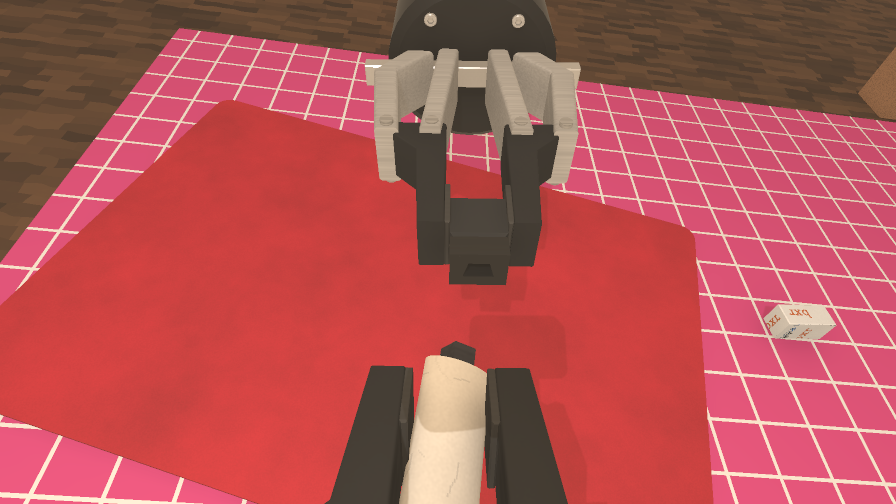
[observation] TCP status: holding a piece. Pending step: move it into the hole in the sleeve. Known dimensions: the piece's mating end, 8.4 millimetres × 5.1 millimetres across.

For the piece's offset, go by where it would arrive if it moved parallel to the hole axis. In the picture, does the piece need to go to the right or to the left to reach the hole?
It needs to go to the right.
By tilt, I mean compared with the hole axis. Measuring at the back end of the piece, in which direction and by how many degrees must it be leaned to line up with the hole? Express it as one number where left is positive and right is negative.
-6.7°
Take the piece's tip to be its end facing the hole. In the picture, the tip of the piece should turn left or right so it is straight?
left
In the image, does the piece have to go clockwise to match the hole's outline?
No.
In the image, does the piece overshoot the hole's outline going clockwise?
Yes.
